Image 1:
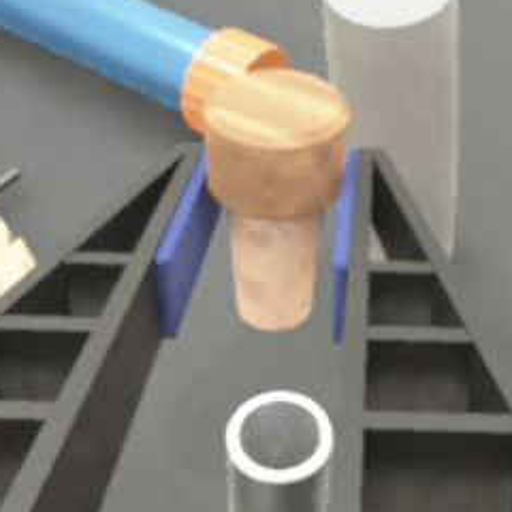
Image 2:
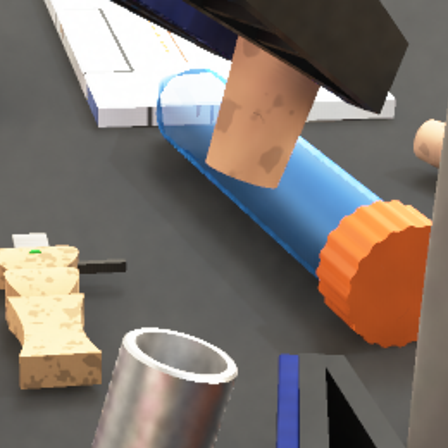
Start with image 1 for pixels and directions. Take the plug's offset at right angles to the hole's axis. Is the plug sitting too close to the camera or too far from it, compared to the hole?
Too far
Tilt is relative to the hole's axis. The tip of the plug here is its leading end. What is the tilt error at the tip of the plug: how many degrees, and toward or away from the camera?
5° toward the camera
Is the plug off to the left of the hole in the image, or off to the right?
It's off to the left.
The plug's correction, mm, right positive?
1 mm
